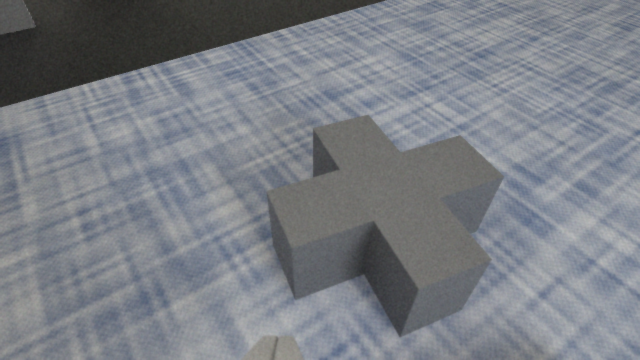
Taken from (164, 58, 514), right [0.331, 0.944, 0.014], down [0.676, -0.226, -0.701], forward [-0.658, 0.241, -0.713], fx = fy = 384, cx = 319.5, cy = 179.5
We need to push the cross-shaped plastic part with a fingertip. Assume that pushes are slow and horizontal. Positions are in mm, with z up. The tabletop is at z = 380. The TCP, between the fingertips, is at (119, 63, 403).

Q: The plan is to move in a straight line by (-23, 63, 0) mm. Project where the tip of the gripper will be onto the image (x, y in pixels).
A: (431, 225)

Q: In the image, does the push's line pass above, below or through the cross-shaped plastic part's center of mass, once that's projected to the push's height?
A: Below it

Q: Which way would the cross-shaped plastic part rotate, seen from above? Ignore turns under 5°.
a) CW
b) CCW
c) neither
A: b
